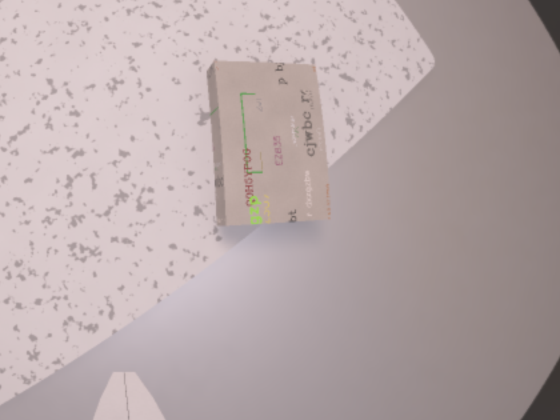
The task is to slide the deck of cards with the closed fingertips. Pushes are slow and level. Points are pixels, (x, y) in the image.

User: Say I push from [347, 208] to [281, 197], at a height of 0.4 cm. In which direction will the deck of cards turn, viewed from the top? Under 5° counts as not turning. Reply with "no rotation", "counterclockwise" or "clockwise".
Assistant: clockwise
